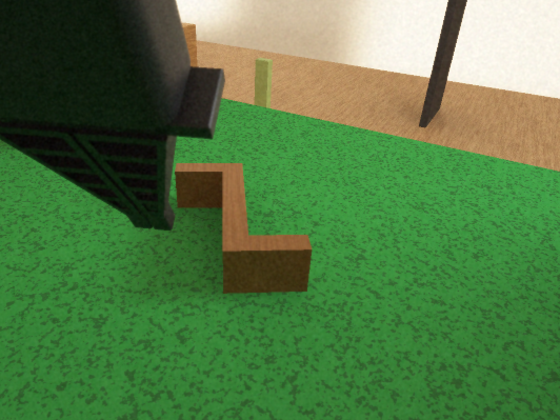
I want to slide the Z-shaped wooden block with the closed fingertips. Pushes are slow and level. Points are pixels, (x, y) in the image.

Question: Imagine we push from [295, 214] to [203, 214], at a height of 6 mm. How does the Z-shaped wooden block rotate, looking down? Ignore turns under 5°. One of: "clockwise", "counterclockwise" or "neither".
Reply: counterclockwise
